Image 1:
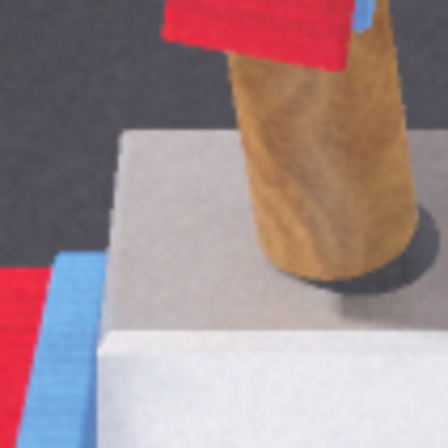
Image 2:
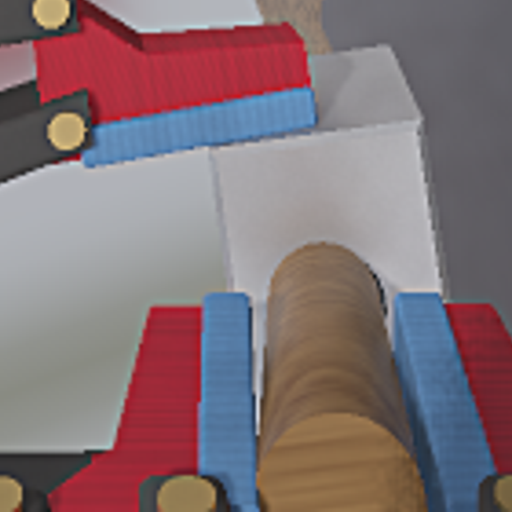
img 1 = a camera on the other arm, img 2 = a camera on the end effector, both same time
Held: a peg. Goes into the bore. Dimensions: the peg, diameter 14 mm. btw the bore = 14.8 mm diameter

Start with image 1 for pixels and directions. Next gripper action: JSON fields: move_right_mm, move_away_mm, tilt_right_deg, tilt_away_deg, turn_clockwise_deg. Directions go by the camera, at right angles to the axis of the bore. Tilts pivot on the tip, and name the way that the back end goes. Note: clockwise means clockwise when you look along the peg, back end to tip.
{"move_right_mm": 1.5, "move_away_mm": 0.5, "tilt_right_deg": 8, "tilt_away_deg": 1, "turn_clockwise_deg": 0}
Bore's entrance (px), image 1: [353, 232]
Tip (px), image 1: [336, 219]
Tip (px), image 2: [323, 303]
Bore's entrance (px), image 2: [327, 309]
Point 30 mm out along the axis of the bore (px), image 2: [345, 445]
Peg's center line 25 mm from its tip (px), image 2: [329, 374]
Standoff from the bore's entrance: 1.6 mm
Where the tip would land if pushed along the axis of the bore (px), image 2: [323, 297]
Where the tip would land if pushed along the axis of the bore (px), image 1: [335, 235]
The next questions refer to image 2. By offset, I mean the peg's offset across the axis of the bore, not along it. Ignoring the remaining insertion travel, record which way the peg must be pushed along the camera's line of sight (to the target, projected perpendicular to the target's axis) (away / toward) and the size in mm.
Away, 1.5 mm
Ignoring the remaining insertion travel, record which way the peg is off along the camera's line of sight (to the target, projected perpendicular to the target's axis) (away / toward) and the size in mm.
Toward, 1.5 mm
